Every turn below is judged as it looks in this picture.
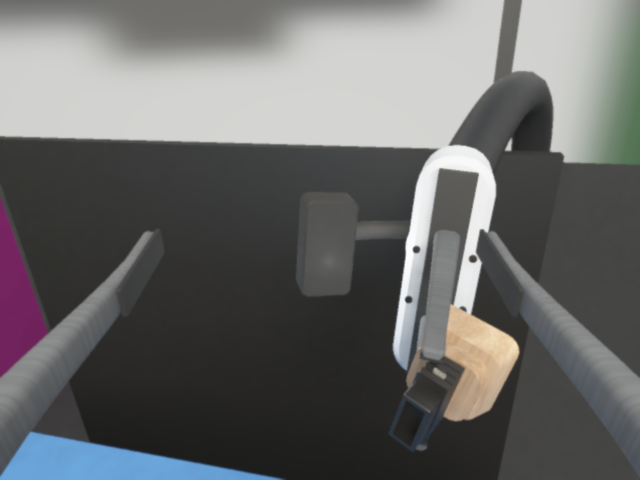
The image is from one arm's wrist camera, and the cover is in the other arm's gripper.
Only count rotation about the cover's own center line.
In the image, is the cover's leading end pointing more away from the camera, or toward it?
Toward

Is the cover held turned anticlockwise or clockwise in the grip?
Clockwise

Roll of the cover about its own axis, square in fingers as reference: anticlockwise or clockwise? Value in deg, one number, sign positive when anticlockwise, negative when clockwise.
-10
